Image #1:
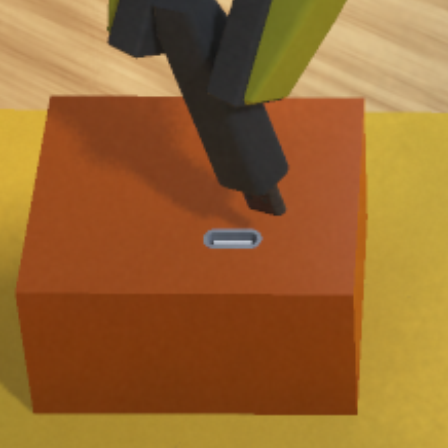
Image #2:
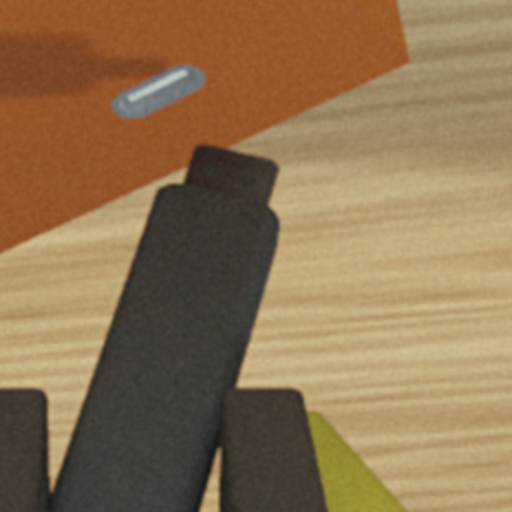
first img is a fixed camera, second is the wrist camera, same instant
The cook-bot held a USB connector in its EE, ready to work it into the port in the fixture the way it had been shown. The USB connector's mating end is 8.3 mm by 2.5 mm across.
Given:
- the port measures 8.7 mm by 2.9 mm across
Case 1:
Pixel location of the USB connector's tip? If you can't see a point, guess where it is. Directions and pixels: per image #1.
(267, 208)

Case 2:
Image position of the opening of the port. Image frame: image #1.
(232, 238)

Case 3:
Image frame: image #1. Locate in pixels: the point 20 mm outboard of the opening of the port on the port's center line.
(226, 161)

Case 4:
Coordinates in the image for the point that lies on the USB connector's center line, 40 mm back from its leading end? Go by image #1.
(191, 21)

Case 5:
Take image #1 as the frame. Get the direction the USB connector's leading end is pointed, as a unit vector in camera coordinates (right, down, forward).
[0.27, 0.85, 0.44]

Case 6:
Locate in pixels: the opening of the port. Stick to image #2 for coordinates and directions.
(158, 92)

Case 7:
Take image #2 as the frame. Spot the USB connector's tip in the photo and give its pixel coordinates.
(237, 157)

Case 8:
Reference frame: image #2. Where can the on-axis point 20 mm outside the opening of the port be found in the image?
(174, 261)

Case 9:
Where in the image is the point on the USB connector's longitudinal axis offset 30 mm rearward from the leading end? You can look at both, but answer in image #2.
(148, 434)

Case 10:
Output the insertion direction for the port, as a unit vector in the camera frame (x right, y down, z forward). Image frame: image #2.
[-0.07, -0.84, 0.54]

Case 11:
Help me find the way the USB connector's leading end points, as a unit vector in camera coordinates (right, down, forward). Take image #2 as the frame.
[0.28, -0.82, 0.51]

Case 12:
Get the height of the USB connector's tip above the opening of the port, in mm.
10.2 mm

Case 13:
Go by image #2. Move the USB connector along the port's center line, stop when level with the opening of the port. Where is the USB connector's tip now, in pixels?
(226, 73)

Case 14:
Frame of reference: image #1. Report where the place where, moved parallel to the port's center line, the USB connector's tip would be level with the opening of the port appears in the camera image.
(270, 248)

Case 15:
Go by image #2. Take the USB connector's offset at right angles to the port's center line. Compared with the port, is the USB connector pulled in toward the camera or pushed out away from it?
Pulled in

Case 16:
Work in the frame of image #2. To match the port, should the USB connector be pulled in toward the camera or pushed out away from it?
Pushed out

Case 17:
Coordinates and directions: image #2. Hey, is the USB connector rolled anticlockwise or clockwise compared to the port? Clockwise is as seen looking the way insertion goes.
clockwise

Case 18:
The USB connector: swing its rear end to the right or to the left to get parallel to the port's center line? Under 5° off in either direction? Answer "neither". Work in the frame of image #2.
right

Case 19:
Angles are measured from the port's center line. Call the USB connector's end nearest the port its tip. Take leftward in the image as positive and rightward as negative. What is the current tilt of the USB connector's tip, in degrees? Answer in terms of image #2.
-20.1°

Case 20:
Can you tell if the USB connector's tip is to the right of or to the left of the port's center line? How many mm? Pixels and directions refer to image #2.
right, 6.8 mm

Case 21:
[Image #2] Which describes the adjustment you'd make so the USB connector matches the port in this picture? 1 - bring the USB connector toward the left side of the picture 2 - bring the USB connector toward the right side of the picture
1

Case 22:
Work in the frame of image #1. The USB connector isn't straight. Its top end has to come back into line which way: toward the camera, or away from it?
toward

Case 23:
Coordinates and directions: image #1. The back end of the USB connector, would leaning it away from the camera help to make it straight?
No
